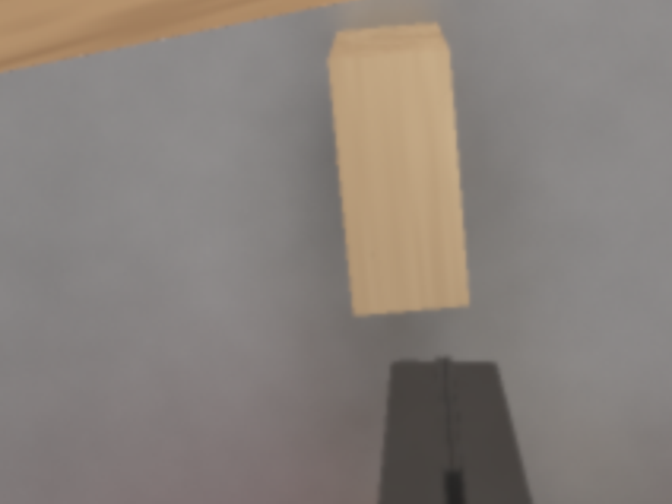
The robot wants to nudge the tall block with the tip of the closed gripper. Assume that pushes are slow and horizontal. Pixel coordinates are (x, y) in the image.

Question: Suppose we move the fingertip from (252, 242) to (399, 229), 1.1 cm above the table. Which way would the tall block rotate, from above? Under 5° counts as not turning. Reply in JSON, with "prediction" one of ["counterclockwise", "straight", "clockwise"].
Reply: {"prediction": "counterclockwise"}
